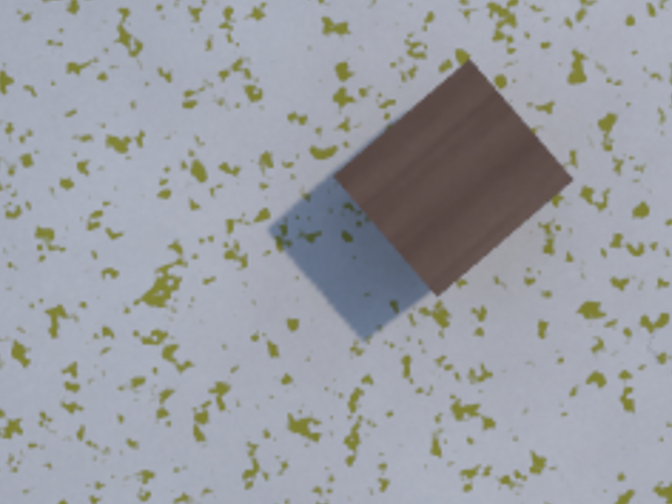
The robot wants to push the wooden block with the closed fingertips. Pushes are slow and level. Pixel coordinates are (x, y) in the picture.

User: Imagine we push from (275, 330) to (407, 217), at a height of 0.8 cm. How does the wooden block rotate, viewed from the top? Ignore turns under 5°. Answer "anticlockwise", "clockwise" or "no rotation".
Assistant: no rotation
